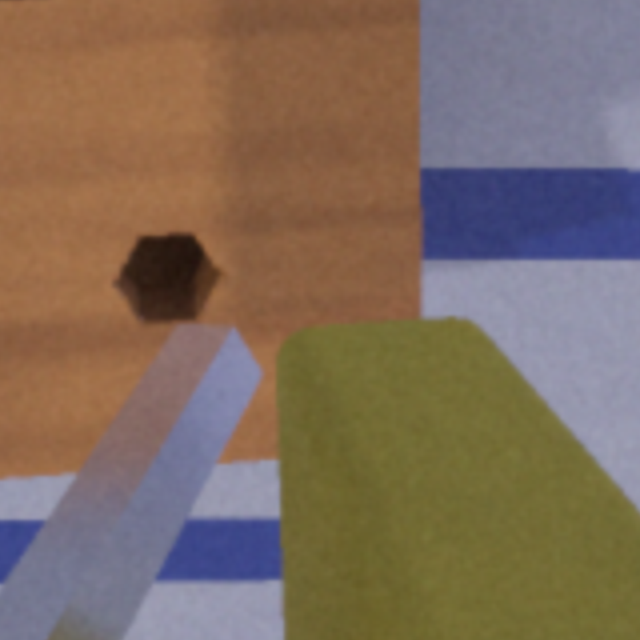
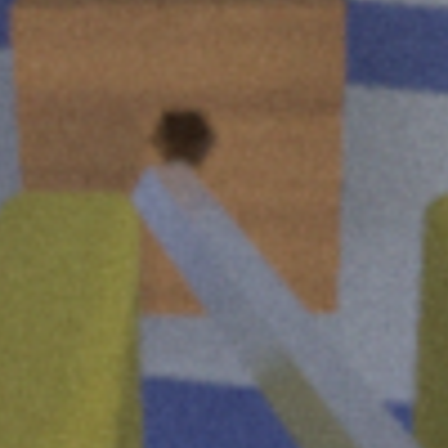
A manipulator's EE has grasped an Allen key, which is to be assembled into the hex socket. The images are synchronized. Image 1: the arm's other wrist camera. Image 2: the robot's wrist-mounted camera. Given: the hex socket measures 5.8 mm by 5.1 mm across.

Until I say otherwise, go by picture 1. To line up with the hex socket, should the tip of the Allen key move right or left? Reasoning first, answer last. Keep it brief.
Tip at (208, 368), hex socket at (168, 279)
Gap along the axis ≈ 12.6 mm
Pushed straight in, it lands at (185, 280)
Its miss has a component of 16.0 px right
Scale that way ≈ 18.24 px/mm
Offset = 16.0 / 18.24 = 0.9 mm
Answer: Left

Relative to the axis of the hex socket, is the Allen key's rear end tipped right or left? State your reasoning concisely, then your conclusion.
Tip at (208, 368)
20 mm back along its center line: (101, 547)
If it were straight, that would be at (260, 561)
The difference has a component of 150.6 px left
At about 24.88 px/mm, that's 150.6 / 24.88 = 6.1 mm
Its rear end leans asin(6.1 / 20) = 18° that way, so its tip points right
Answer: Left

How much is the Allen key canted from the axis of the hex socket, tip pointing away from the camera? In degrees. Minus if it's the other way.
5
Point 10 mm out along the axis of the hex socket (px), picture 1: (185, 348)
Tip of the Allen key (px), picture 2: (165, 192)
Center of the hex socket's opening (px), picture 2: (182, 139)
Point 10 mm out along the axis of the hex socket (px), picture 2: (178, 181)
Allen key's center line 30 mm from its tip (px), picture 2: (315, 393)
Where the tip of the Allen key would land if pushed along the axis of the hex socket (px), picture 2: (171, 138)
